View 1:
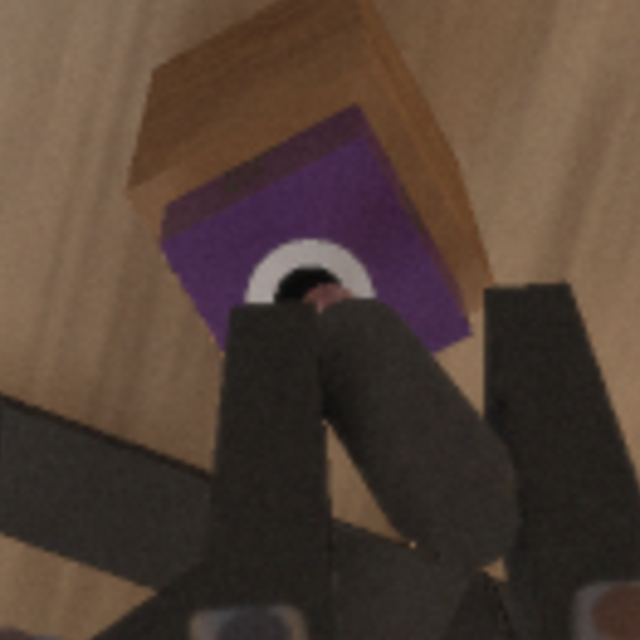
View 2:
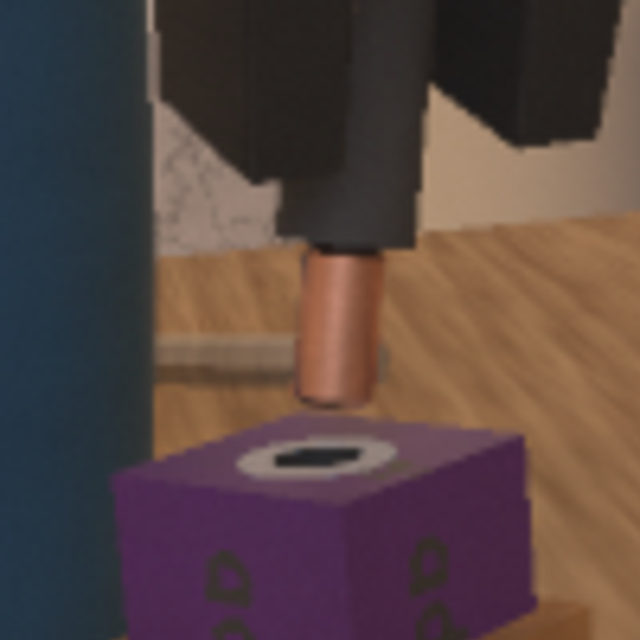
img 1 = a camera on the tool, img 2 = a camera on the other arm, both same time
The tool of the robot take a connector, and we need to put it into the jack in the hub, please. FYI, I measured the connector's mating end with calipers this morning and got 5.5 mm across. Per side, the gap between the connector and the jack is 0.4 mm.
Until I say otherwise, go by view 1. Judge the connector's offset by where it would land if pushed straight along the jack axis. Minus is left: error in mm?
1 mm
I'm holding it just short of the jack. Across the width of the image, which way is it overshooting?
To the right.
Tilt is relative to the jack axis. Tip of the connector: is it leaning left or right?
Left.
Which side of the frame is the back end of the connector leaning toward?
Right
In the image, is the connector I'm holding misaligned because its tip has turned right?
No
